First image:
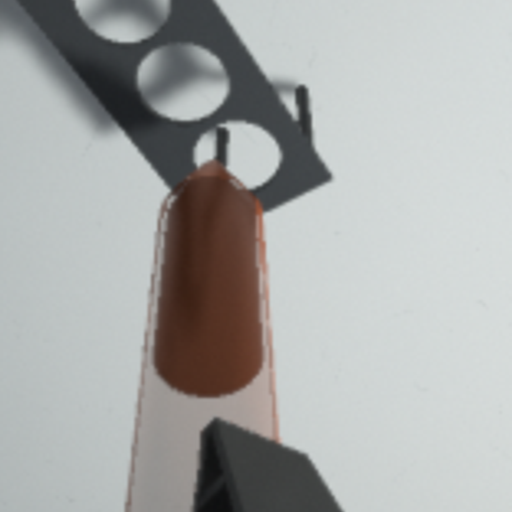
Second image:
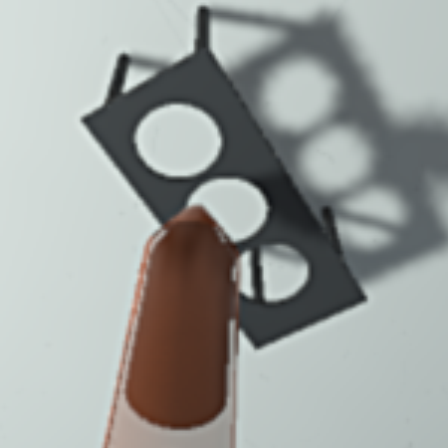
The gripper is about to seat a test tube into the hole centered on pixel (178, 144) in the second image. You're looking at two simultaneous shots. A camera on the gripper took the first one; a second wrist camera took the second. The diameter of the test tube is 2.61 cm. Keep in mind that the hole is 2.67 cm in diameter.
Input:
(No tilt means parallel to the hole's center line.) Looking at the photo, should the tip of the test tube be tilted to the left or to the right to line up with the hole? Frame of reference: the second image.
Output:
To the left.

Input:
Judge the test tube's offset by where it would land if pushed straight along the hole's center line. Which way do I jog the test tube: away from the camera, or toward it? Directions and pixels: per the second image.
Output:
toward

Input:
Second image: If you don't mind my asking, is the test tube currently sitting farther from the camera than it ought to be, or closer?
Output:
farther

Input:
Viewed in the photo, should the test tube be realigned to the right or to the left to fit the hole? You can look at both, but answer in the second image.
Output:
Left

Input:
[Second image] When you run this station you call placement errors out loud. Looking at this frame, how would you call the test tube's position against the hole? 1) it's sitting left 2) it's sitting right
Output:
2
